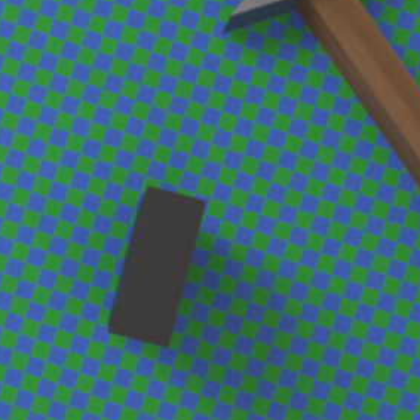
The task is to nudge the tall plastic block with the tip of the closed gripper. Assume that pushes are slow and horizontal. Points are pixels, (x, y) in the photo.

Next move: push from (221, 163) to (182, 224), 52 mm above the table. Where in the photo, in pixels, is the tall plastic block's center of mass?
(151, 269)

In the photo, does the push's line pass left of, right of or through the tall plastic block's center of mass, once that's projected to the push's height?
Through it

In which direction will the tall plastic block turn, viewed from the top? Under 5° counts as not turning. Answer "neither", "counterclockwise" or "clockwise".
neither
